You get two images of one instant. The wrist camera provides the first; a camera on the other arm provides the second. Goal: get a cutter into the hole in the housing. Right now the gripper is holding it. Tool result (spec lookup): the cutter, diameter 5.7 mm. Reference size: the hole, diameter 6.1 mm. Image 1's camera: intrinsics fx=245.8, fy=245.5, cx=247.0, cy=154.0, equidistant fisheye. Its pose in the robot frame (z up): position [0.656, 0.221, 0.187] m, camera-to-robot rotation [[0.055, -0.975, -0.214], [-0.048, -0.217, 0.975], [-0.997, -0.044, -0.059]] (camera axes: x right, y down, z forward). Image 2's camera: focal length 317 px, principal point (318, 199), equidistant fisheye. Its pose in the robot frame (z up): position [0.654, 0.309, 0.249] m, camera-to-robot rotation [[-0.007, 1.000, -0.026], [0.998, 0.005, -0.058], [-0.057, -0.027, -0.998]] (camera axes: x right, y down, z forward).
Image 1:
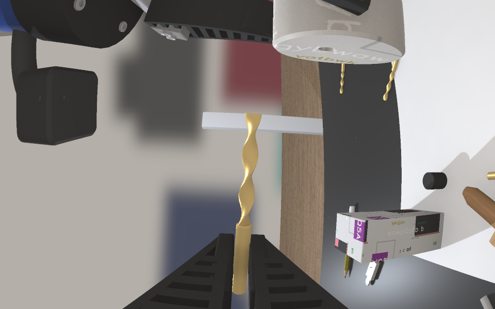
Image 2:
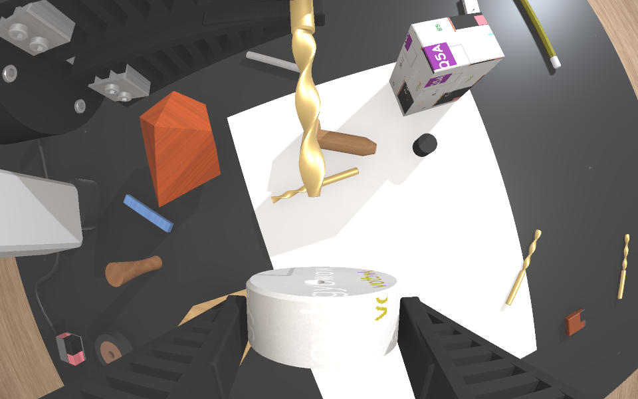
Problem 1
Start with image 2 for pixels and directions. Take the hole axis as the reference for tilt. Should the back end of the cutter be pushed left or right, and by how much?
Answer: Right, 4.5°
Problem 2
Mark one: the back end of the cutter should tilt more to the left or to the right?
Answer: right
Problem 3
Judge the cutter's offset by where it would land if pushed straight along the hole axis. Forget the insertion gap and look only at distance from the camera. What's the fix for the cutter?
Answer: Move it away from the camera.
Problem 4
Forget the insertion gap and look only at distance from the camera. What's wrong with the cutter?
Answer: Too close to the camera.
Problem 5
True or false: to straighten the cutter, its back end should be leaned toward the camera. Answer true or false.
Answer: false
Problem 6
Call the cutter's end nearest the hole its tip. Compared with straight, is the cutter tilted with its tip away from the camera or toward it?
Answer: It's tilted with its tip away from the camera.
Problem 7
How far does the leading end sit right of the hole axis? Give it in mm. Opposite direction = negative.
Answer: -0.2
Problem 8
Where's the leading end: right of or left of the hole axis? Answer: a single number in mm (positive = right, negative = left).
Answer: -0.2
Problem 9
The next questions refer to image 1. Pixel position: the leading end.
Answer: (253, 113)
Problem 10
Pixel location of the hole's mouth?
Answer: (326, 49)
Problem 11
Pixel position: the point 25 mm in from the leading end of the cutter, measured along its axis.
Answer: (247, 186)
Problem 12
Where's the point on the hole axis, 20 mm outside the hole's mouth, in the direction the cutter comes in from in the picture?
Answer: (325, 106)
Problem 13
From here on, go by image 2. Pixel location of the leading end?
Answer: (314, 196)
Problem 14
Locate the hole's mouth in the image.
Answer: (314, 282)
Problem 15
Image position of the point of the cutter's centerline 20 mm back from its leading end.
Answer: (308, 107)
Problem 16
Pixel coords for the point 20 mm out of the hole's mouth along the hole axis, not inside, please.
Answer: (314, 214)
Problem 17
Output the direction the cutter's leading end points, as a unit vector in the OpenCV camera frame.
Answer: [0.07, 1.00, 0.00]
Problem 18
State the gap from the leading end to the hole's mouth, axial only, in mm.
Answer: 23.9
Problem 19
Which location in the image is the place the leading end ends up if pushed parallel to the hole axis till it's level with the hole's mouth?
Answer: (313, 304)
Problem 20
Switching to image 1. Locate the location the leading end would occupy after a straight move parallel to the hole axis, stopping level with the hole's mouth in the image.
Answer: (255, 43)
